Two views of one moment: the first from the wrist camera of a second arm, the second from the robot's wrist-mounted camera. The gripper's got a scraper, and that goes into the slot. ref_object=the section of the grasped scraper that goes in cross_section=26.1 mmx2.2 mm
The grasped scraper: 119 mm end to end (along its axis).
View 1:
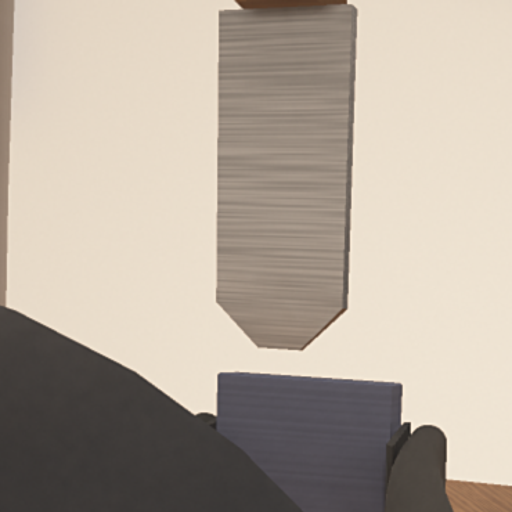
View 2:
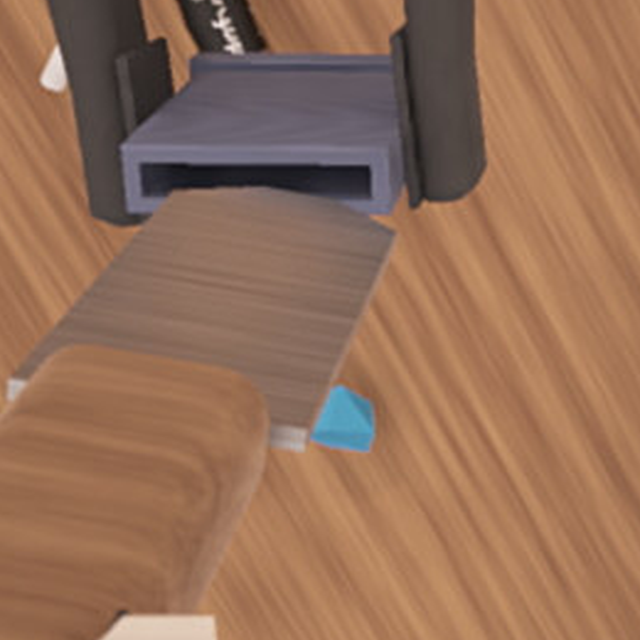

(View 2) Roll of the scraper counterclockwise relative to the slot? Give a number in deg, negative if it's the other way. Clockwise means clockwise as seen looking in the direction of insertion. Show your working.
Across its tip, its midline runs from (262, 191) to (335, 204)
Matched to the slot, that would run from (262, 197) to (335, 197)
So it's rolled about 10° clockwise
=> -10
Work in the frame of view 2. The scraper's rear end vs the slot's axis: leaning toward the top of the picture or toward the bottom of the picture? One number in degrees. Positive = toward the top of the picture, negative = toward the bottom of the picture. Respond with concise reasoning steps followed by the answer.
Tip at (298, 197)
50 mm back along its center line: (185, 371)
If it were straight, that would be at (185, 371)
The difference has a component of 0.0 px toward the top of the picture
At about 9.93 px/mm, that's 0.0 / 9.93 = 0.0 mm
Its rear end leans asin(0.0 / 50) = 0° that way
=> 0
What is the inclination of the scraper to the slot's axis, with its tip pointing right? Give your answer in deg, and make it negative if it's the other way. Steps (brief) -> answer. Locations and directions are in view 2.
Tip at (298, 197)
50 mm back along its center line: (185, 371)
If it were straight, that would be at (185, 371)
The difference has a component of 0.0 px left
At about 10.78 px/mm, that's 0.0 / 10.78 = 0.0 mm
Its rear end leans asin(0.0 / 50) = 0° that way
=> 0
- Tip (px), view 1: (280, 349)
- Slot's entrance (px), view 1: (311, 377)
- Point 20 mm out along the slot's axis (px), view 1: (314, 267)
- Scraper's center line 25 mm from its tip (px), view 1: (282, 210)
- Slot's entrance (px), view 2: (255, 181)
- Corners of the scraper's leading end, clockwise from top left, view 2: (263, 186), (335, 199), (334, 208), (262, 195)
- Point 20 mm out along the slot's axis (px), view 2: (214, 237)
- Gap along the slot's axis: 4.8 mm
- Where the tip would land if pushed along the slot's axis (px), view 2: (307, 184)
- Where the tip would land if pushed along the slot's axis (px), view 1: (279, 375)
